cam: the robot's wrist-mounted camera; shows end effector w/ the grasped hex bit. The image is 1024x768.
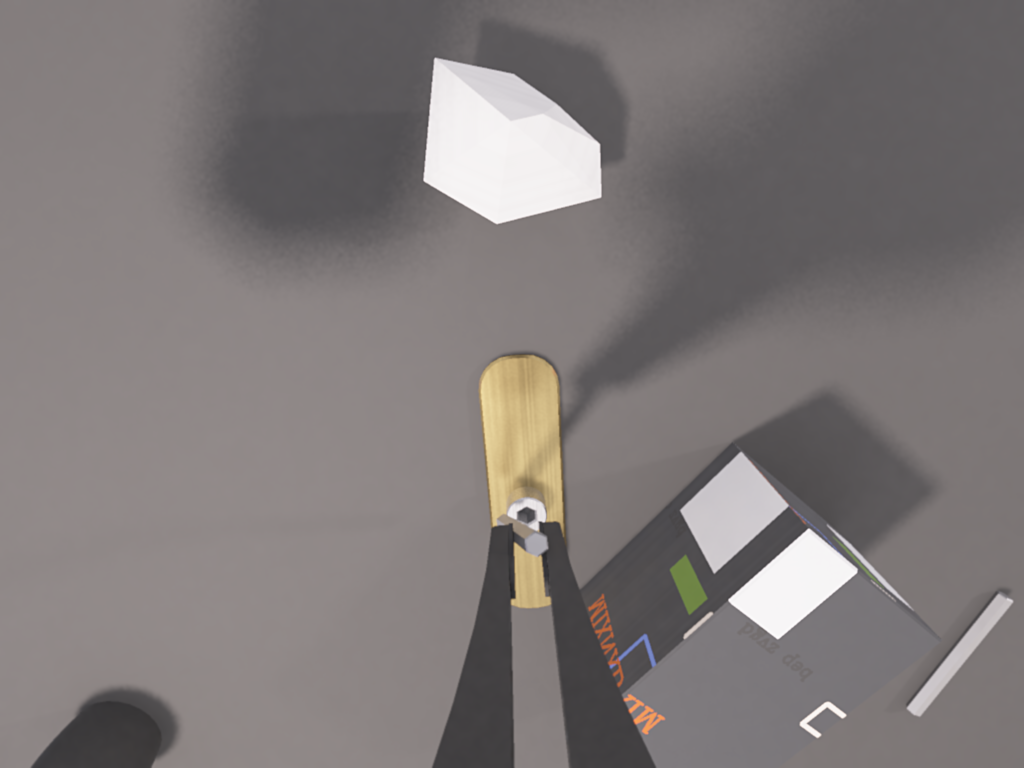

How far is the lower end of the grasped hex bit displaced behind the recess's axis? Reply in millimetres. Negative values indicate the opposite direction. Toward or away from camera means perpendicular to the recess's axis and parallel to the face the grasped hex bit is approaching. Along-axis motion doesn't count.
-3.1
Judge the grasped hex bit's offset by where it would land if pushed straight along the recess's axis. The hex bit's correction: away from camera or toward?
Away from the camera.
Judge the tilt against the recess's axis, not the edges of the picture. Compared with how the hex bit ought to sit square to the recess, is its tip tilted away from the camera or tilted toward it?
Away from the camera
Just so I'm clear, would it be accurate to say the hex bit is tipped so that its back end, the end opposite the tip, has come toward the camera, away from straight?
Yes
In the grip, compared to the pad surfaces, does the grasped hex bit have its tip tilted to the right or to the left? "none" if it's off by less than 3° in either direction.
Left
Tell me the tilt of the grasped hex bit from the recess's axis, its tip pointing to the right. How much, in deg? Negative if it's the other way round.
-8
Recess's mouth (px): (526, 516)
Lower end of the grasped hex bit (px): (504, 522)
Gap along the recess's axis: 7.8 mm
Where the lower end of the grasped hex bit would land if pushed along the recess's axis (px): (504, 507)
